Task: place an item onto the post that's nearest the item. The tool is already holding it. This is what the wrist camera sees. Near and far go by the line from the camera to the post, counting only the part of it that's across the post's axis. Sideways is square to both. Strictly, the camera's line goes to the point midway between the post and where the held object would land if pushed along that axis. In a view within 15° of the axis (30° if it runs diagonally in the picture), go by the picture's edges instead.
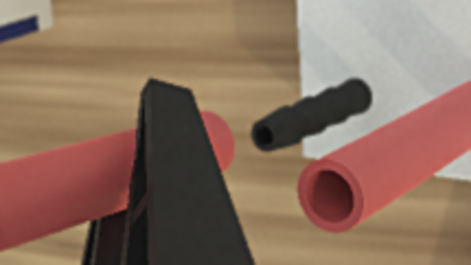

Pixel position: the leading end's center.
(207,143)
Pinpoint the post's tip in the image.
(264,136)
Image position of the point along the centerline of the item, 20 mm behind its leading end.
(111,173)
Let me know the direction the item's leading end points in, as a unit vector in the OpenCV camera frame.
[0.58, -0.03, 0.81]
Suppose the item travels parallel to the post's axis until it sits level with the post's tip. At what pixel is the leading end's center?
(254,124)
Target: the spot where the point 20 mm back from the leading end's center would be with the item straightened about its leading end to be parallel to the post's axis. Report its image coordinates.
(102,184)
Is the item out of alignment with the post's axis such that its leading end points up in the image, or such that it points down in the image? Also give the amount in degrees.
2° down
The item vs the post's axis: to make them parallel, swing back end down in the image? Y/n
yes
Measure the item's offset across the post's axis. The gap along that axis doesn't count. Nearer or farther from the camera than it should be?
farther
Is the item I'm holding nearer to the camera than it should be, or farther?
It's farther than it should be.
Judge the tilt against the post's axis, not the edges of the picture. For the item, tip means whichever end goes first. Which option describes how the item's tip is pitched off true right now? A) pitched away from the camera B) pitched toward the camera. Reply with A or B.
A
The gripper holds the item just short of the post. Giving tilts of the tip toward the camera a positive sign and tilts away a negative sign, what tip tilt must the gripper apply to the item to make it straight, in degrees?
+6°
